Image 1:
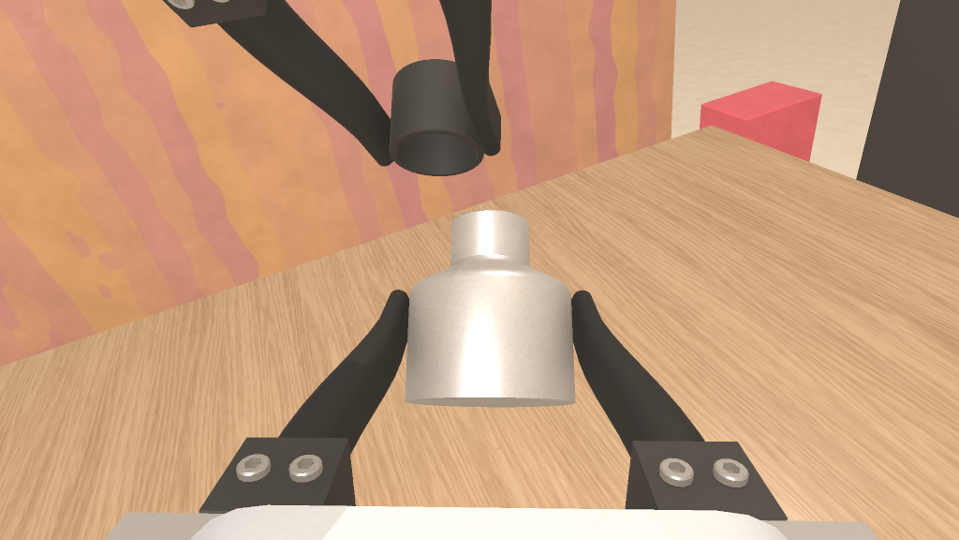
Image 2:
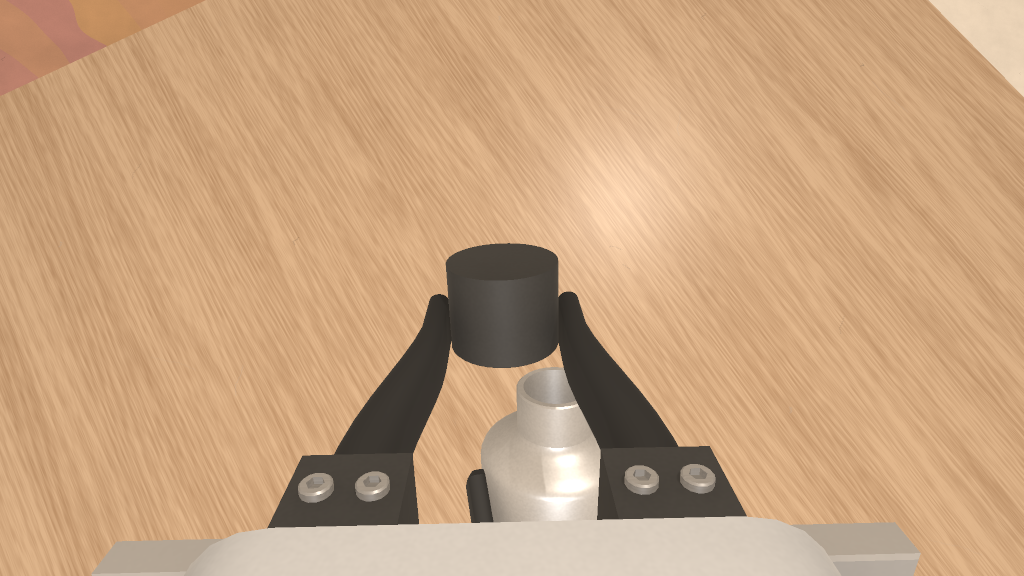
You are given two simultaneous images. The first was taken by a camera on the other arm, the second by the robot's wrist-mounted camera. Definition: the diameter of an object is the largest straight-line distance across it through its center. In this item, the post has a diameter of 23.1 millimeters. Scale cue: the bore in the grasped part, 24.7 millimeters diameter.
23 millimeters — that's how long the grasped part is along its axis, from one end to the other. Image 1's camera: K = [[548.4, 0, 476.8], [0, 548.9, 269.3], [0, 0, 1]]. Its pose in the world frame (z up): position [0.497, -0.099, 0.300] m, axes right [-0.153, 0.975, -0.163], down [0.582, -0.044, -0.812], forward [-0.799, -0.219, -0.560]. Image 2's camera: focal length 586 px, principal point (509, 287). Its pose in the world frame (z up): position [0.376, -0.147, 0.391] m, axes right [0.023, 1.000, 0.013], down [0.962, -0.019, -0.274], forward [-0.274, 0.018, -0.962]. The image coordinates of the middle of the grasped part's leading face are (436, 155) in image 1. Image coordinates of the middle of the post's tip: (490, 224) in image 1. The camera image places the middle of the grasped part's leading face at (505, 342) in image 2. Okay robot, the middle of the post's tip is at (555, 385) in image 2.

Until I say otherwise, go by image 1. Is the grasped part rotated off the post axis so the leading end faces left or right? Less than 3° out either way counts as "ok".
ok
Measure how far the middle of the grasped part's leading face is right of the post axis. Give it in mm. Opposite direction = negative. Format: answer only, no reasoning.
-16.3
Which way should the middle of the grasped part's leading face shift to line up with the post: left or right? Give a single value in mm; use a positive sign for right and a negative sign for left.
+16.3
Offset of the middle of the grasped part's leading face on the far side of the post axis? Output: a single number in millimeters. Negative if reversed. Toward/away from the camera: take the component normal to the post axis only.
-5.2
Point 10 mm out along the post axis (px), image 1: (490, 193)
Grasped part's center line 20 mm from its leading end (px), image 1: (438, 97)
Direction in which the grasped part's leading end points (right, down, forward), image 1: [0.00, 0.96, -0.29]
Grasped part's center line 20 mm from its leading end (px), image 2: (502, 271)
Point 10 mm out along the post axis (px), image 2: (555, 355)
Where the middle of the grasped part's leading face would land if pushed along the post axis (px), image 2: (506, 405)
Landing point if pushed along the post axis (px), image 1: (434, 216)
